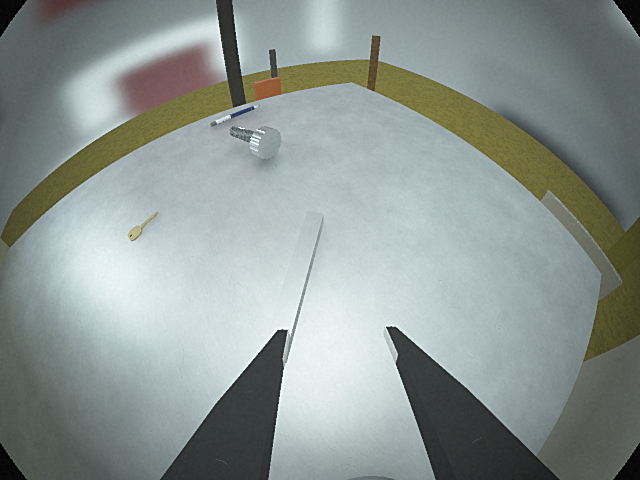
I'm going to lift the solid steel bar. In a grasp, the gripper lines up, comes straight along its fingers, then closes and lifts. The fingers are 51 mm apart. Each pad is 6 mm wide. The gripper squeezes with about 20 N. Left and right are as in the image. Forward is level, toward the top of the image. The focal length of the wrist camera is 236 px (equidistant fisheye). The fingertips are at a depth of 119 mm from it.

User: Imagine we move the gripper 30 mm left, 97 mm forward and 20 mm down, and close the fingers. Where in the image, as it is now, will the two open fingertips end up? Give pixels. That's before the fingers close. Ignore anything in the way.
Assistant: [264, 219] and [326, 218]

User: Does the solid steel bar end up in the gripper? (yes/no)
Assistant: no

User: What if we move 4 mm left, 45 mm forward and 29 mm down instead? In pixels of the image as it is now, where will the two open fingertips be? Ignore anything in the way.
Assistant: [292, 282] and [362, 281]

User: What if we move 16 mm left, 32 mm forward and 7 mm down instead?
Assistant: [267, 284] and [349, 284]

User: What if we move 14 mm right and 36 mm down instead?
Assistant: [316, 345] and [389, 341]

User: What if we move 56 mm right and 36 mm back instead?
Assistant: [398, 395] and [478, 376]

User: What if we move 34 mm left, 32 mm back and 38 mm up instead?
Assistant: [188, 378] and [322, 391]

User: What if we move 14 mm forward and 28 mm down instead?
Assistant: [295, 322] and [371, 321]
